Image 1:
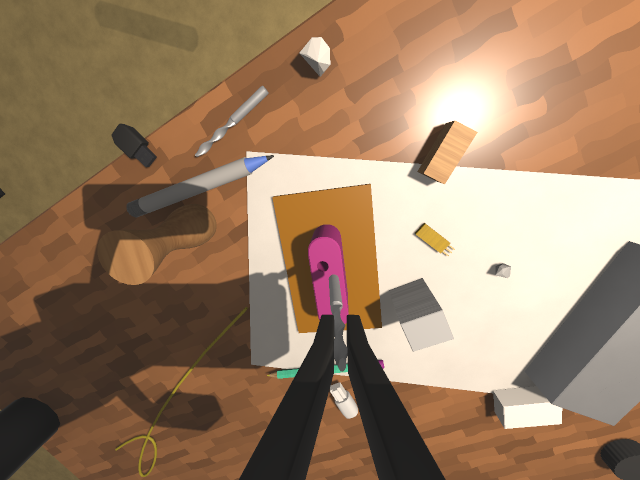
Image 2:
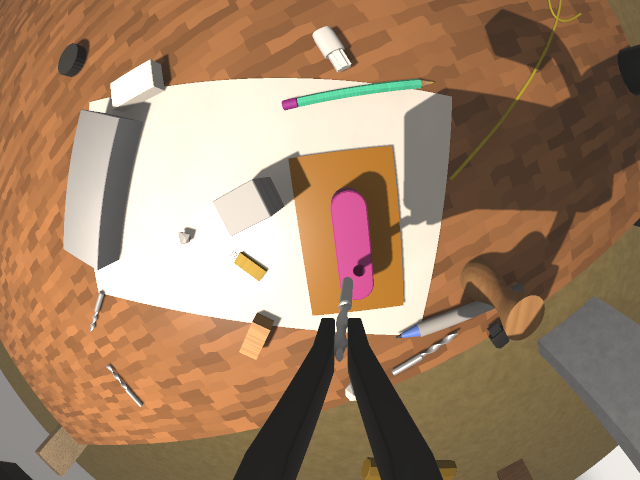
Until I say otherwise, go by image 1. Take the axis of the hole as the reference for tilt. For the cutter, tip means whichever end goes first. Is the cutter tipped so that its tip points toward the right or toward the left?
Its tip points toward the left.
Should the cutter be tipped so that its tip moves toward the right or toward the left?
Its tip should move toward the right.
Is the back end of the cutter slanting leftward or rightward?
It slants rightward.
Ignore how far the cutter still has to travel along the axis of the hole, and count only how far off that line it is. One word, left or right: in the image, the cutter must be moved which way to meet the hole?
left
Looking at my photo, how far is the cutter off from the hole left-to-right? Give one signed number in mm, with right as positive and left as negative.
+9 mm
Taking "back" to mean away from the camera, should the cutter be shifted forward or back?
back
